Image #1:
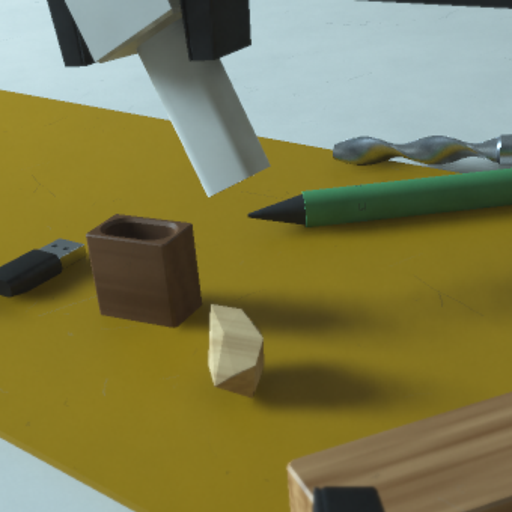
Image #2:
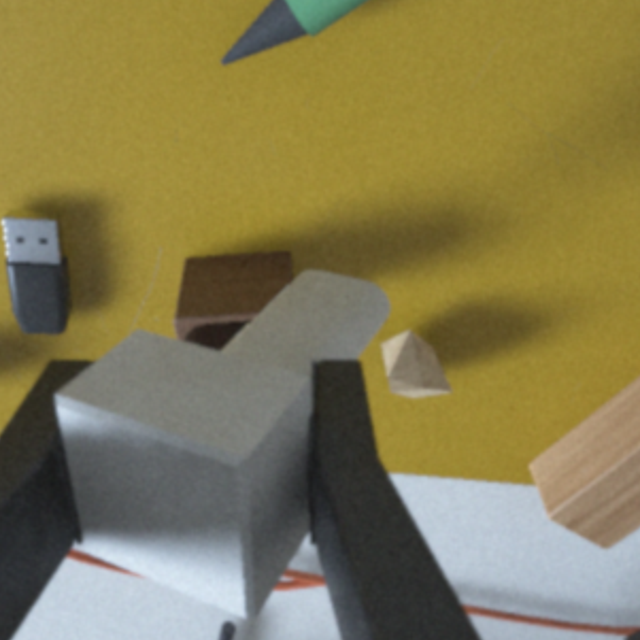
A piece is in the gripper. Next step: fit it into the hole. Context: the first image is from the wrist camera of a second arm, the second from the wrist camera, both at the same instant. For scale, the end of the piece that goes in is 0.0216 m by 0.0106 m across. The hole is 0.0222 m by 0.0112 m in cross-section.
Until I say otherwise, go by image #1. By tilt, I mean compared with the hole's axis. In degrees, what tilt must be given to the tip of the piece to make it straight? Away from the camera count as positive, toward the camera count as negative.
+21°

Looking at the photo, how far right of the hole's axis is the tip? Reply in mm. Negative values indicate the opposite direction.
30

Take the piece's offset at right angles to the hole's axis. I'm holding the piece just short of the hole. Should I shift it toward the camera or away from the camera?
I should shift it toward the camera.
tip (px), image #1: [239, 182]
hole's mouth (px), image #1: [138, 228]
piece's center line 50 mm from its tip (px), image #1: [158, 15]
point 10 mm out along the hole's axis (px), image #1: [133, 195]
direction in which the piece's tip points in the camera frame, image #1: [0.44, 0.88, 0.16]
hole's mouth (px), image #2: [236, 343]
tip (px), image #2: [341, 297]
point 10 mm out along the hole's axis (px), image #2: [235, 371]
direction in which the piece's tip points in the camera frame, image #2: [0.40, -0.42, 0.81]
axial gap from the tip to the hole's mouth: 10 mm
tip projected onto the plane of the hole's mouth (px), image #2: [338, 272]
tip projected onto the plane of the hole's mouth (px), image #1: [242, 213]
